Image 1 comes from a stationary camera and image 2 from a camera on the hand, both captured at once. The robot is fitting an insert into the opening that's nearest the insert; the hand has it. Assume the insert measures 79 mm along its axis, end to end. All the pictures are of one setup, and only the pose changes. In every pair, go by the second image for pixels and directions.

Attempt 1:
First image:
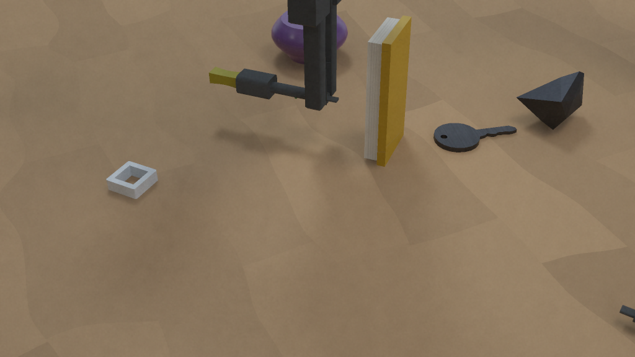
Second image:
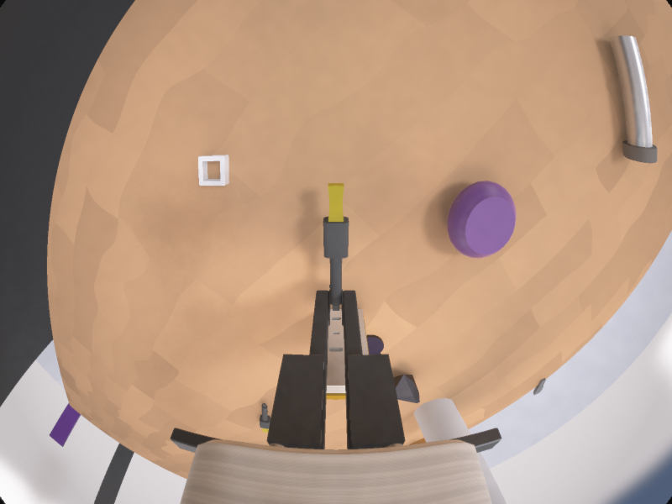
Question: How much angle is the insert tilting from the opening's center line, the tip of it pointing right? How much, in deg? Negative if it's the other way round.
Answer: 0.0

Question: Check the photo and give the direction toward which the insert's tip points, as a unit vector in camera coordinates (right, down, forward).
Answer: [0.00, 0.90, 0.43]

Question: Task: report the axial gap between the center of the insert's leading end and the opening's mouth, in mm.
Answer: 20.3 mm

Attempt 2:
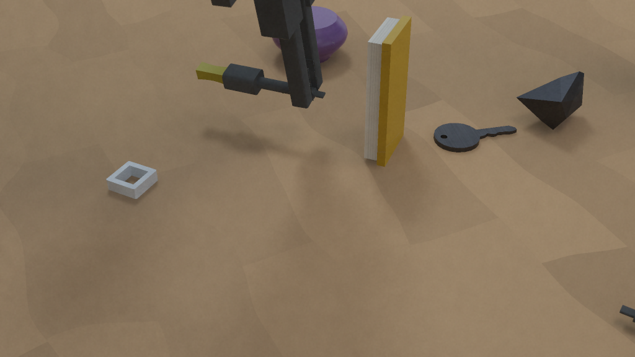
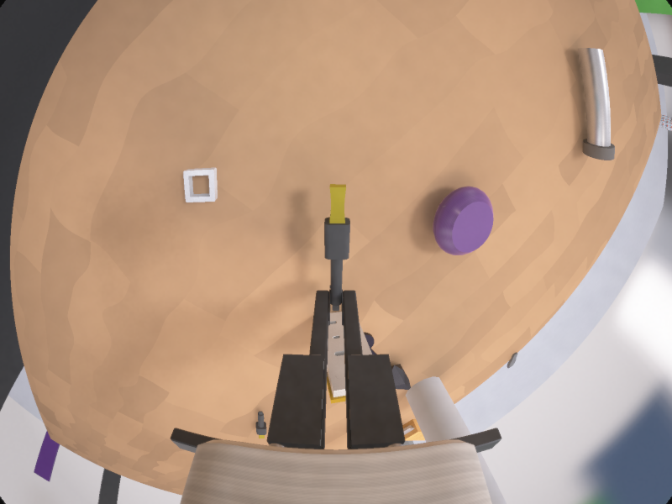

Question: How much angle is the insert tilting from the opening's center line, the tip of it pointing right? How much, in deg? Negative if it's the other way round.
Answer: 0.0

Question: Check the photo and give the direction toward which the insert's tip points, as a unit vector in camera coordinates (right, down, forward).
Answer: [-0.01, 0.88, 0.47]

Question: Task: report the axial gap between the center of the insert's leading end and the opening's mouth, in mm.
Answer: 28.0 mm

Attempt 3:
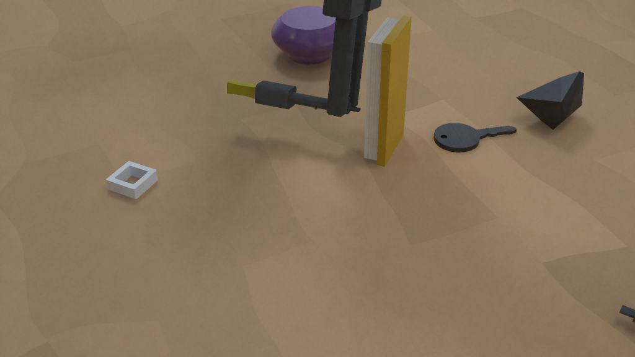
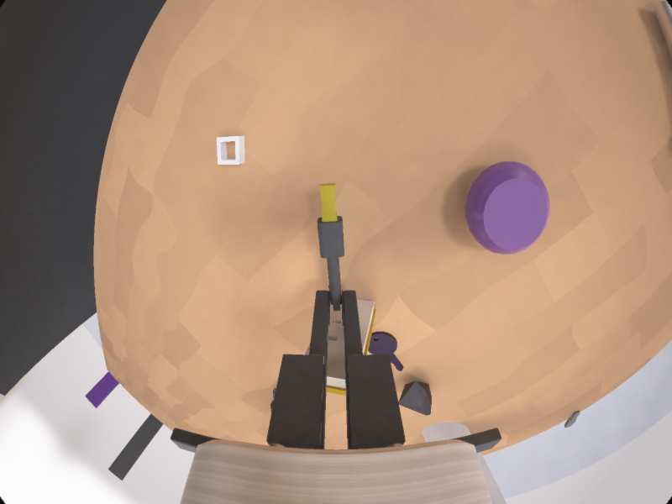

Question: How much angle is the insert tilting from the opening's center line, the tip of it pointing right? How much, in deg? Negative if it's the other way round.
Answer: 2.2

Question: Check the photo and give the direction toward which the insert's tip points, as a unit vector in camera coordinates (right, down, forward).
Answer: [0.07, 0.91, 0.42]

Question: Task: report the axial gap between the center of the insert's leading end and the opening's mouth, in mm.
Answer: 7.0 mm
